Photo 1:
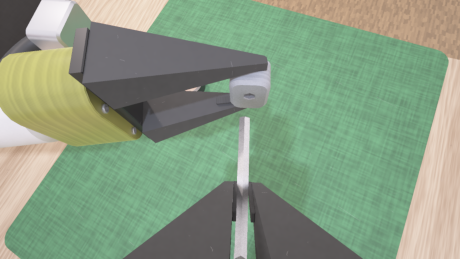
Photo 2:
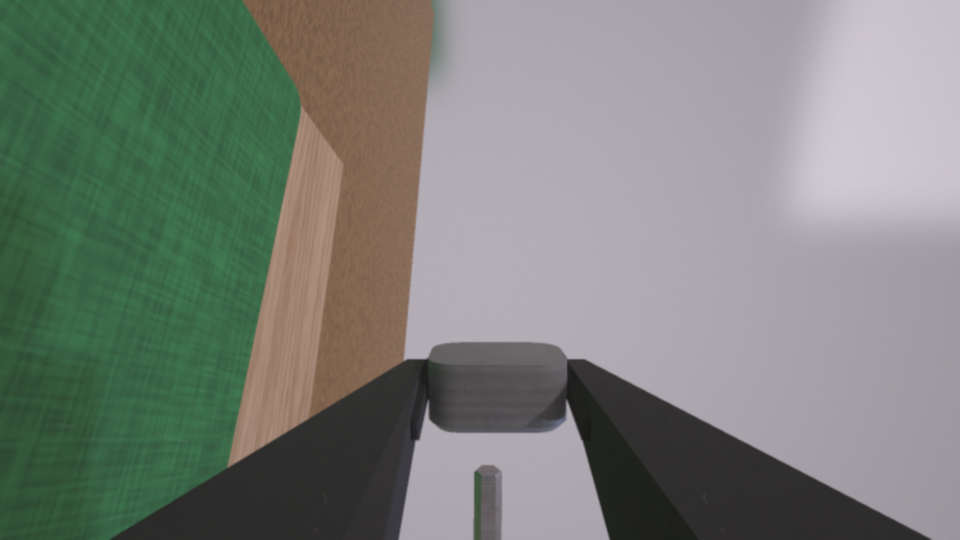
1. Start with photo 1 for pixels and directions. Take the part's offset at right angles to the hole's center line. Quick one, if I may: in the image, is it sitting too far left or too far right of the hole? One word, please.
left
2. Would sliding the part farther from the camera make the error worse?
Yes
